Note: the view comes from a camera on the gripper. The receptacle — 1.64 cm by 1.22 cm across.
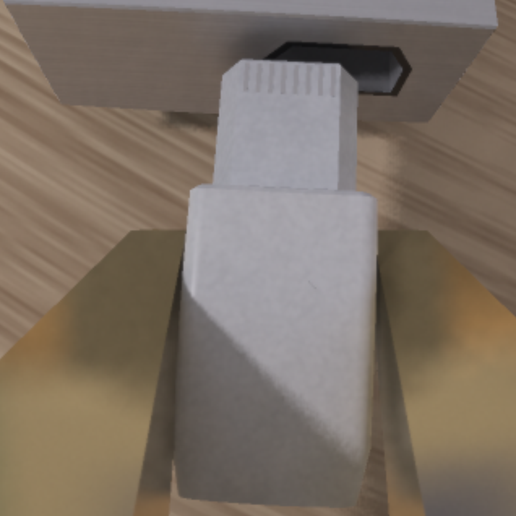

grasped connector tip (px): [289, 80]
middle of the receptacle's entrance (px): [335, 70]
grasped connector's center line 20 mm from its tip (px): [281, 249]
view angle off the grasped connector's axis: 67 degrees
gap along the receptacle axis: 2 mm
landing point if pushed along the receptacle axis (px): [290, 62]
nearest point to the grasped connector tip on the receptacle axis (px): [335, 88]

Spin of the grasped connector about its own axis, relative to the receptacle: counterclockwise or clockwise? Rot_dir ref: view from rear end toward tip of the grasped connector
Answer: counterclockwise

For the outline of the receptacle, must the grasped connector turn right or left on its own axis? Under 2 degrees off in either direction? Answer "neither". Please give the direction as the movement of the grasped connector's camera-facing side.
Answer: right

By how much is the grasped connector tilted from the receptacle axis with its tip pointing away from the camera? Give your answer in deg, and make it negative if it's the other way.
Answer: -1

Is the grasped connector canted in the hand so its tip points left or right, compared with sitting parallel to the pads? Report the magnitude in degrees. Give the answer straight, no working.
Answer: 3 degrees right

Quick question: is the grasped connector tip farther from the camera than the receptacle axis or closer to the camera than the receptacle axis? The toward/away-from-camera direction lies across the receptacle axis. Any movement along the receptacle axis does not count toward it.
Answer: closer

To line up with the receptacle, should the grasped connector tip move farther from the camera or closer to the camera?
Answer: farther

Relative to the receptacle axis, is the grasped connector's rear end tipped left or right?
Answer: left
